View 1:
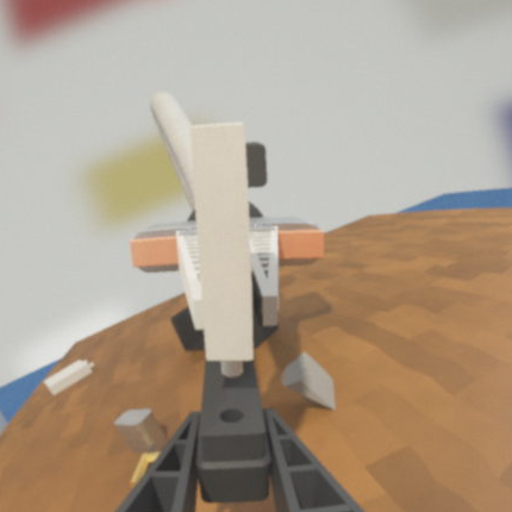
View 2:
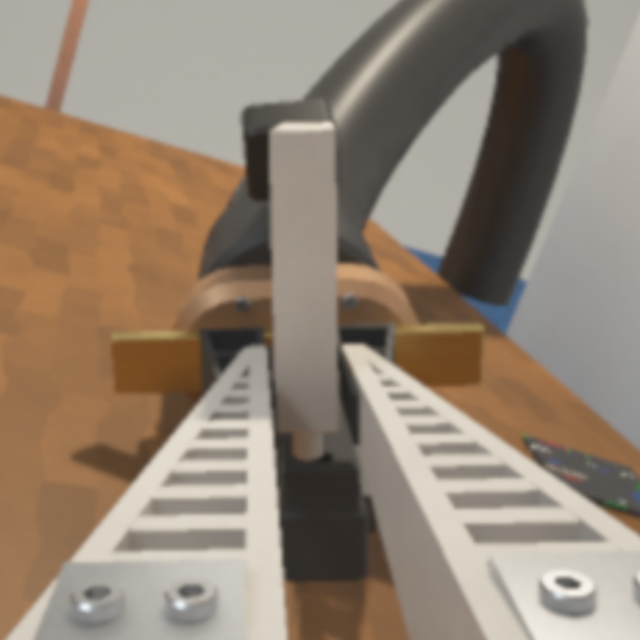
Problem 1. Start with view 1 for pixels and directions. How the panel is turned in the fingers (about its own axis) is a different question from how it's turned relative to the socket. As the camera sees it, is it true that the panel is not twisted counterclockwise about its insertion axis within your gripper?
Yes
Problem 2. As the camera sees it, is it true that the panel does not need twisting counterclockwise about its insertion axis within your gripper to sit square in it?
No
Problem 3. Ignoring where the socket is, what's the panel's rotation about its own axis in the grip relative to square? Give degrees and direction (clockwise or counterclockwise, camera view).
4° clockwise
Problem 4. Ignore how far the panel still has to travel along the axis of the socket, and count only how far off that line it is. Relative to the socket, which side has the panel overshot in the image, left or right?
Right
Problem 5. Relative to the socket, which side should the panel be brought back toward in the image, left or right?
Left
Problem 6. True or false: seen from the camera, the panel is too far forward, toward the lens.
False
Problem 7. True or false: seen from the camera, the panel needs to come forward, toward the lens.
True
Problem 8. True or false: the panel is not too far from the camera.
False
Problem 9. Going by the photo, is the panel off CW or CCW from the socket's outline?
It's off 4° CW.
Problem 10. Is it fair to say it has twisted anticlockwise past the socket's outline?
No
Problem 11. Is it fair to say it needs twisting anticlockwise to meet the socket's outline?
Yes
